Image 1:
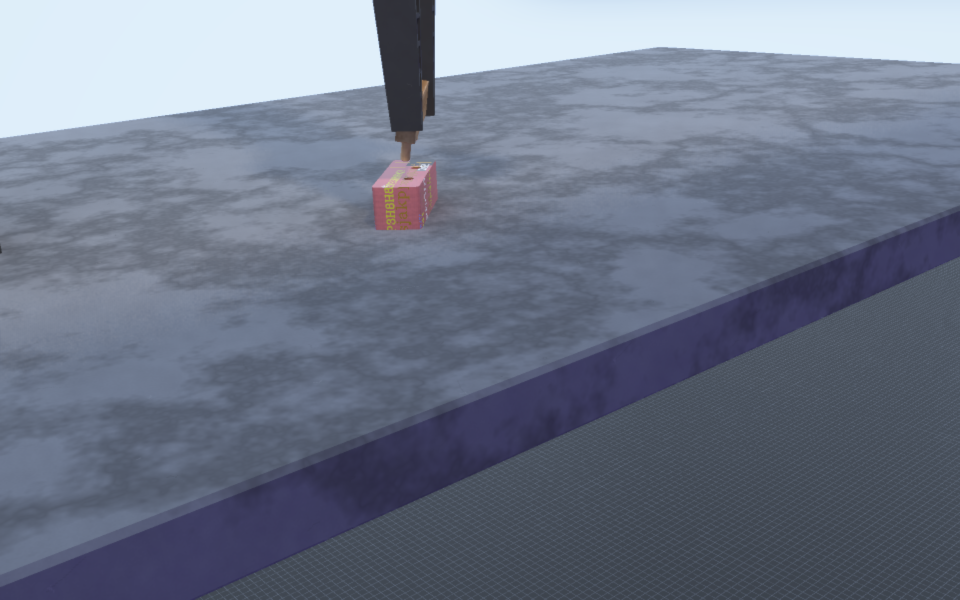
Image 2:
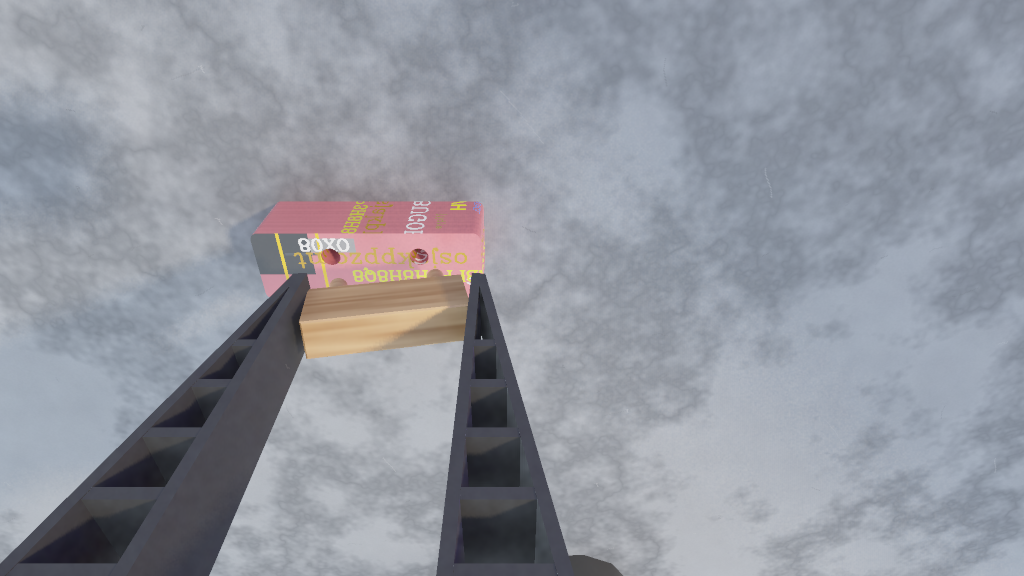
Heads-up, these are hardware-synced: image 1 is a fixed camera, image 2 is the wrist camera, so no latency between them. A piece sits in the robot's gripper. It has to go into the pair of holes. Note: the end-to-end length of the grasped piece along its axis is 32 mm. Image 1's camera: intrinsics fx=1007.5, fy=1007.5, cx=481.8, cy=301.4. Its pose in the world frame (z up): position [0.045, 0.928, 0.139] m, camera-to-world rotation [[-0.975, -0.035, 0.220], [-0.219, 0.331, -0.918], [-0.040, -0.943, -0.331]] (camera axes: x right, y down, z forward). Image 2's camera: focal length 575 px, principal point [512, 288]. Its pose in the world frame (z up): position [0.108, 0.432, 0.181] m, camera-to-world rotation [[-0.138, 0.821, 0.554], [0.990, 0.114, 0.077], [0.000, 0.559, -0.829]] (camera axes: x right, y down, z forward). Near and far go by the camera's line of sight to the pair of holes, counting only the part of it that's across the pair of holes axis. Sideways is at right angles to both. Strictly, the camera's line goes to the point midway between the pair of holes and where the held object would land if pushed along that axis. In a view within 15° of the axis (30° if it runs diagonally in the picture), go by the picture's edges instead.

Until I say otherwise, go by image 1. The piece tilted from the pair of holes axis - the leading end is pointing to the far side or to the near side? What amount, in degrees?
far side, 13.4 degrees
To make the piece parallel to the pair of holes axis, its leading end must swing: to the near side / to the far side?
near side
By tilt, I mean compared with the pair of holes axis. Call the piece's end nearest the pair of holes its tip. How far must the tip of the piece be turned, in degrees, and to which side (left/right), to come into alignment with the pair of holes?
7.4 degrees, right
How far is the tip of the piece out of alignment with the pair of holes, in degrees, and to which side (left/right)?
7.4 degrees, left
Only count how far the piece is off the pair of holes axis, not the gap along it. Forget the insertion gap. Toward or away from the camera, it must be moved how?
Away from the camera
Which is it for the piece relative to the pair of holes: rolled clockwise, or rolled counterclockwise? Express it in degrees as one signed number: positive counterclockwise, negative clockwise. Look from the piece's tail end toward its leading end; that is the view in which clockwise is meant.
0.0
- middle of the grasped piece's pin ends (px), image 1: [409, 149]
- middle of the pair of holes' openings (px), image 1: [412, 173]
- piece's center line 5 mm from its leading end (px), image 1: [409, 141]
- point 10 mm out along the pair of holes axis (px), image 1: [411, 155]
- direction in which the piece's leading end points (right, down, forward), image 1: [-0.11, 0.84, 0.53]
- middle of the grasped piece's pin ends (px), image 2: [387, 280]
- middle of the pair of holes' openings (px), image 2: [374, 256]
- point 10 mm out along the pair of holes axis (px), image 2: [368, 273]
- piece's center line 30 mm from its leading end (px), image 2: [389, 327]
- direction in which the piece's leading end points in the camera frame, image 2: [-0.21, -0.40, 0.89]
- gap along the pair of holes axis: 14.4 mm
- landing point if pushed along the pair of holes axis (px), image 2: [395, 255]
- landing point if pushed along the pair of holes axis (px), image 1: [410, 175]
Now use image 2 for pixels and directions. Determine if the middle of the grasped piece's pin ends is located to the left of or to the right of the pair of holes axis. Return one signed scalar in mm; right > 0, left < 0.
6.0
